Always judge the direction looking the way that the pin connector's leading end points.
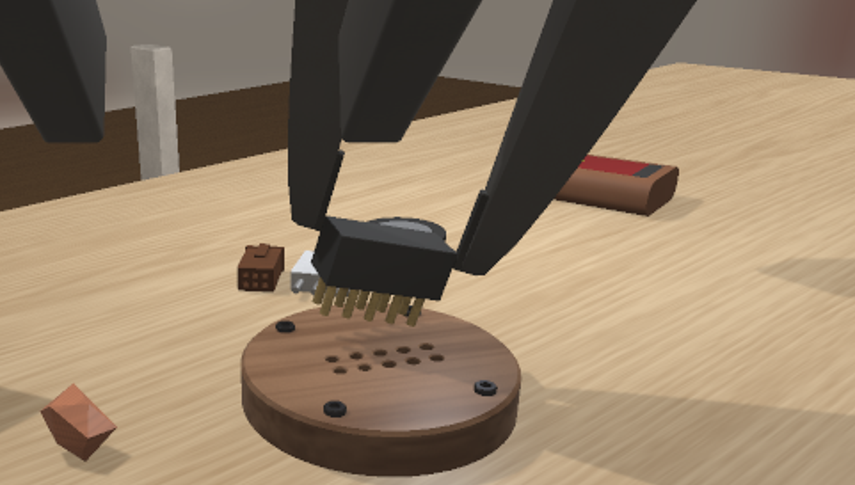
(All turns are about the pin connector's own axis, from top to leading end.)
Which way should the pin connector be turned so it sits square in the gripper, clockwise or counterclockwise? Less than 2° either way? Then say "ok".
Clockwise
